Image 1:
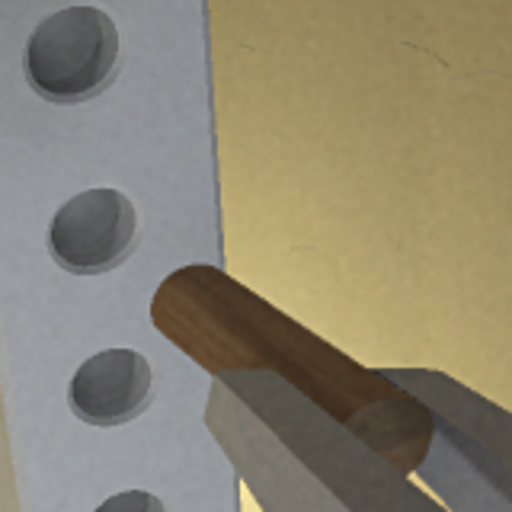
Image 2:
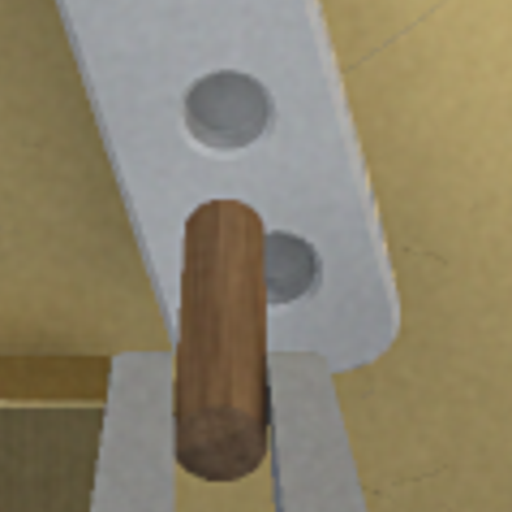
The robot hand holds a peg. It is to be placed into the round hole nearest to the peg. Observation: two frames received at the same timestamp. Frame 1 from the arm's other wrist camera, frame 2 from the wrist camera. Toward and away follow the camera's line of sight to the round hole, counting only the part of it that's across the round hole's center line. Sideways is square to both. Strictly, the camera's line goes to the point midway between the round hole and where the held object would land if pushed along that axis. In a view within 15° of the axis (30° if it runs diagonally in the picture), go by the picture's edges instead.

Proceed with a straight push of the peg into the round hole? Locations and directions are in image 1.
Not yet. Swing the peg's back end 4° toward the bottom of the picture, pivoting on its tip. Shift the peg 2 mm toward the bottom of the picture. Then slide it straight in.

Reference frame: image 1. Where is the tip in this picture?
(191, 302)

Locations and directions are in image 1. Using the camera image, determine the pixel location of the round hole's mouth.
(96, 230)

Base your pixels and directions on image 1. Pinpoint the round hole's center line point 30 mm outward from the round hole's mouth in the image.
(214, 350)

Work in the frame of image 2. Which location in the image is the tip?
(224, 233)

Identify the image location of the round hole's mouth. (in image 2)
(226, 115)

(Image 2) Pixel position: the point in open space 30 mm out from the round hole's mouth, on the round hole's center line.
(237, 267)

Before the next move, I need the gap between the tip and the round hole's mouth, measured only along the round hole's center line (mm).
22

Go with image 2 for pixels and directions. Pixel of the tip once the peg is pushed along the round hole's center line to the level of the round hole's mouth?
(217, 125)

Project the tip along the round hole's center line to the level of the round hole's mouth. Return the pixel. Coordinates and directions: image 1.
(106, 220)

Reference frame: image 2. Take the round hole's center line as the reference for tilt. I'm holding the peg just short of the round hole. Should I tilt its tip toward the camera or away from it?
Away from the camera.

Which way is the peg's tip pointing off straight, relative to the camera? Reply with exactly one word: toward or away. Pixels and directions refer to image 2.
toward

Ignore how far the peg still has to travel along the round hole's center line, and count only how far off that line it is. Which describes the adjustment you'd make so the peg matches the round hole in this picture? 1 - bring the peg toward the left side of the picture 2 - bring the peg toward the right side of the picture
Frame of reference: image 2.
2

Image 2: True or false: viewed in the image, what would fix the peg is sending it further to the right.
True
